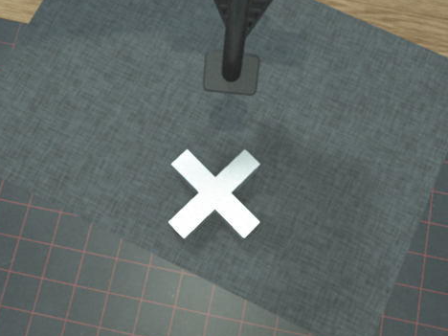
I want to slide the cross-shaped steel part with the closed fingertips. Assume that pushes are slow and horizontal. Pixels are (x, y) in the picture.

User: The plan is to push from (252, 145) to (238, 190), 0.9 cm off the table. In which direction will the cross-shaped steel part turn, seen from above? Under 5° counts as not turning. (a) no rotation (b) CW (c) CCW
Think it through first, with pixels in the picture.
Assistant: In the picture, it goes mostly down.
The center of mass is at (215, 195).
The push's line passes right of the center of mass.
Pushing down, right of the center of mass, turns it clockwise.
Answer: b
